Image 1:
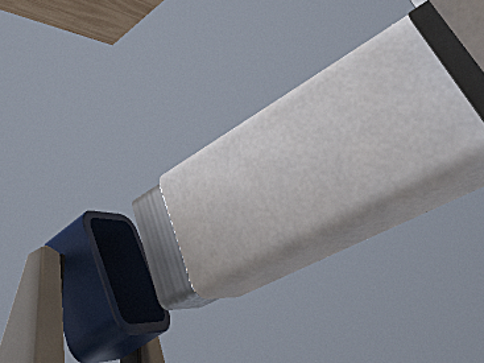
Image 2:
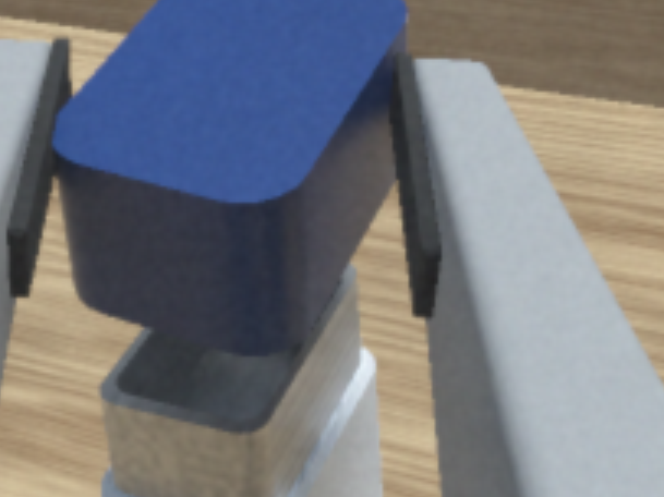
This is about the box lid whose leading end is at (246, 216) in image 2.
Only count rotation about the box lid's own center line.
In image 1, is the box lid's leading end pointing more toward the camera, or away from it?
toward
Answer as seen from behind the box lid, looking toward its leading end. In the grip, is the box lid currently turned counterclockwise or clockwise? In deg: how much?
clockwise, 23.3°
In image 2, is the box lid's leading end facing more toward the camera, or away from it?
away
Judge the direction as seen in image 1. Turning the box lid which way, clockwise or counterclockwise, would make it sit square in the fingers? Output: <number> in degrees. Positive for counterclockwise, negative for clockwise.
-23.3
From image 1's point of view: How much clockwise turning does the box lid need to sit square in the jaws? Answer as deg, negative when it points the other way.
+23.3
